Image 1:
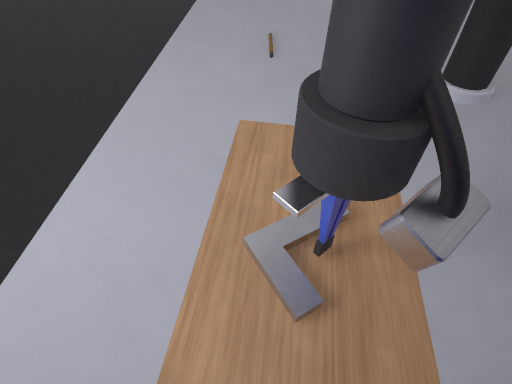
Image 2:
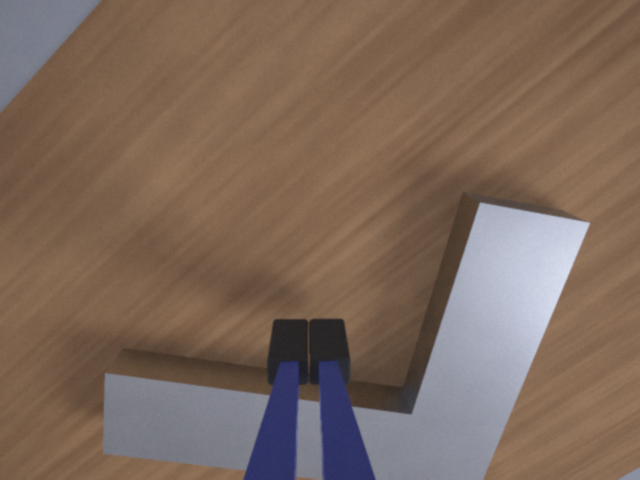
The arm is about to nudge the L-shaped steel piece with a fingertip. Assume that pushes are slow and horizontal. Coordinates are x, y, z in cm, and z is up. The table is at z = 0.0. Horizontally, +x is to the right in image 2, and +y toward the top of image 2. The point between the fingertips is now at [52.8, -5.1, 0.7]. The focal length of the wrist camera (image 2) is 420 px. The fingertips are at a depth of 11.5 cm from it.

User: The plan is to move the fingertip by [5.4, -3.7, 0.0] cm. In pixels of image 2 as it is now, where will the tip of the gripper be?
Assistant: [486, 433]

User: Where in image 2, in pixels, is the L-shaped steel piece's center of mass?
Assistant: [365, 388]

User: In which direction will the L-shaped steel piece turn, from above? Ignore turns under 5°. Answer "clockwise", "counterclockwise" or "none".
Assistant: clockwise

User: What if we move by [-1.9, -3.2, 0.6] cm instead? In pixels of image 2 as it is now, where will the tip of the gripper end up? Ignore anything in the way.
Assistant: [242, 438]

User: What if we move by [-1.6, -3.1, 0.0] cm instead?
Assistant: [255, 423]

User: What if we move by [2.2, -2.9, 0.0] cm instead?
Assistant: [384, 413]
